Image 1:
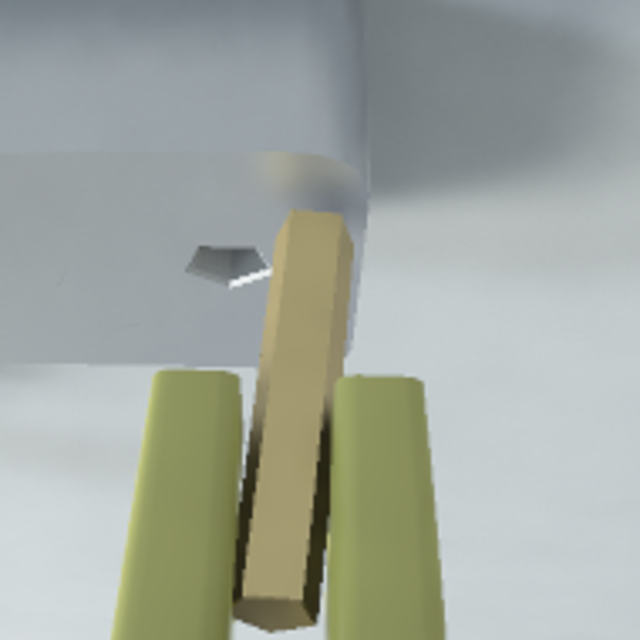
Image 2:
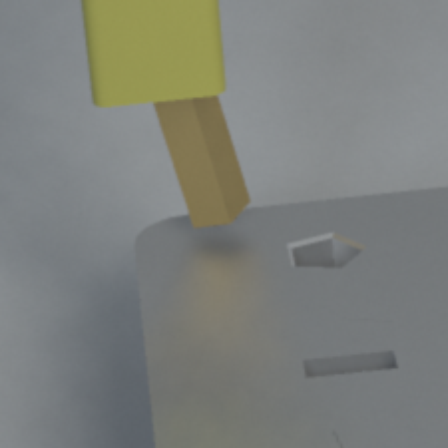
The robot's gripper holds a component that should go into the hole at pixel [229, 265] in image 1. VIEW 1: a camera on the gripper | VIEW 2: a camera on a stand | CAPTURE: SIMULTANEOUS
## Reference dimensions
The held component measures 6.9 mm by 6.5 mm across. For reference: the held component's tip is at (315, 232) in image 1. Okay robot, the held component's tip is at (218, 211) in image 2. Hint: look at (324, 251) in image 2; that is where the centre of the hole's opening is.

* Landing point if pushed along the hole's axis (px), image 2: (220, 229)
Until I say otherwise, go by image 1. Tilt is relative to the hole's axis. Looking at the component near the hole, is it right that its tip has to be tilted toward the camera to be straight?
Yes
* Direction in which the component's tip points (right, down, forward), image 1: [0.15, -0.88, 0.44]
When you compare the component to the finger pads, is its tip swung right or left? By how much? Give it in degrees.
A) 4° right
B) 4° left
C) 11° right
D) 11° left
A
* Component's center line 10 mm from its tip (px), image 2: (193, 132)
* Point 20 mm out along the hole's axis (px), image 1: (219, 463)
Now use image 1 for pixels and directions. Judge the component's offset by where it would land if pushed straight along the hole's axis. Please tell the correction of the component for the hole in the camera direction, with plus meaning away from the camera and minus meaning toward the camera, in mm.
+10.6 mm
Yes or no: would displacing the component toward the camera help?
No
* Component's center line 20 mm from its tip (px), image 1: (293, 426)
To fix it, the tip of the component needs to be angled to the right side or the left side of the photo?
It needs to be angled to the left side.
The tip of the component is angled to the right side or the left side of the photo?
It is angled to the right side.
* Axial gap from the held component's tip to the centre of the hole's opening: 2.1 mm
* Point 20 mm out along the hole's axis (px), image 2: (312, 75)
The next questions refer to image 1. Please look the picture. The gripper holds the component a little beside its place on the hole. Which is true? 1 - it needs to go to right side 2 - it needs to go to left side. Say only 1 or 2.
2
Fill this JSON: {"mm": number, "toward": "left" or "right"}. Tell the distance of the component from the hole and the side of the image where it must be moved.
{"mm": 7.7, "toward": "left"}
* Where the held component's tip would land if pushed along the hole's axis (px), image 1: (315, 211)
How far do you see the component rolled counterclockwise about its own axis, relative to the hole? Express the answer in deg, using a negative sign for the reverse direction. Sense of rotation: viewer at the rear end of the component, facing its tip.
0
